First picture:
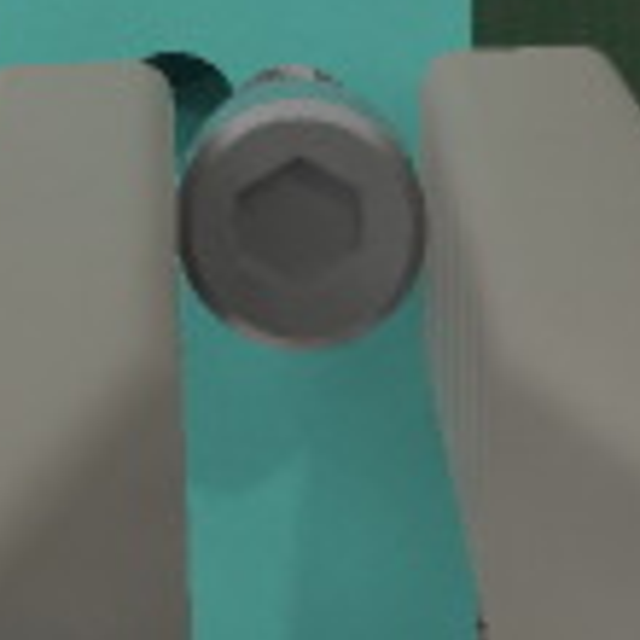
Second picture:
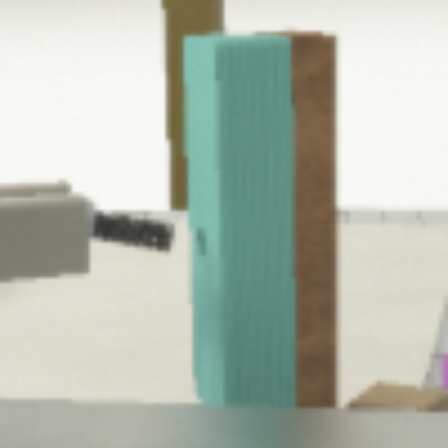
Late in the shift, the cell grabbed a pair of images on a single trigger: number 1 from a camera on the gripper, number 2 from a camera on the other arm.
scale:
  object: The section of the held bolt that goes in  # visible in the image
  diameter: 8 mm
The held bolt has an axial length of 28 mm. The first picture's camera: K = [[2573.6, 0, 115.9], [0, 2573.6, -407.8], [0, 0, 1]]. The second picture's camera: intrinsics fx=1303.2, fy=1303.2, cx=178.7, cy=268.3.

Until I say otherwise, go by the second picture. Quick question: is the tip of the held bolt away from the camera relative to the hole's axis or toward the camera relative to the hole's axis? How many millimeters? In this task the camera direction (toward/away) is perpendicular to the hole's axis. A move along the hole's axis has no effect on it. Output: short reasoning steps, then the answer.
The second picture: tip at [170, 238], hole at [201, 241]
The first picture: tip at [293, 127], hole at [172, 113]
Let g be the gap along the axis, d the offset away from the second picture's camera, and s the offset downward in the second picture
s ≈ -1.5 mm
In the second picture it looks 7.5 mm out along the axis: 0.97 g + 0.23 d = 7.5
In the first picture it looks 7.1 mm across the axis (right is positive): -0.98 d + 0.2 s = 7.1
Solving: g = 9.5 mm, d = -7.6 mm
Final answer: Toward, 7.6 mm

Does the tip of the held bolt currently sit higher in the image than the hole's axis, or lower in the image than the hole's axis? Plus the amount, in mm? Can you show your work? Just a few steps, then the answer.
Tip at [170, 238], hole at [201, 241]
Gap along the axis ≈ 9.5 mm
Pushed straight in, it lands at [208, 235]
Its miss has a component of 5.9 px up in the image
Scale that way ≈ 4.01 px/mm
Offset = 5.9 / 4.01 = 1.5 mm
Final answer: Higher, 1.5 mm

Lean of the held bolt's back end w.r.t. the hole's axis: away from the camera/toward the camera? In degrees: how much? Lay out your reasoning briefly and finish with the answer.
If it were straight, the held bolt would be seen about 78° from end-on
It's seen about 78° from end-on
Its back end leans 78 - 78 = 0°
Final answer: 0°

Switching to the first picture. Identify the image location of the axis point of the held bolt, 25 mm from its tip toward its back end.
[300, 217]

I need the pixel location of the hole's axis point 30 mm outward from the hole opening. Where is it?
[180, 347]

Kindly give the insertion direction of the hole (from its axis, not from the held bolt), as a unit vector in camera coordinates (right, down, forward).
[0.01, -0.21, 0.98]

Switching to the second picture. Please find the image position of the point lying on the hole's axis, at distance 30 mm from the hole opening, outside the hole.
[84, 250]

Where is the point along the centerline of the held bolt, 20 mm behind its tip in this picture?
[91, 224]

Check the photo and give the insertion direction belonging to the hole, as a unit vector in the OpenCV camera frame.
[0.97, -0.08, 0.21]

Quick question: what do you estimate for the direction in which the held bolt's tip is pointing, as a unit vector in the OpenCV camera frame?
[0.96, 0.16, 0.22]

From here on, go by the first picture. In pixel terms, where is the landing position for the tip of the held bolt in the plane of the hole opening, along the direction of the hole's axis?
[284, 66]
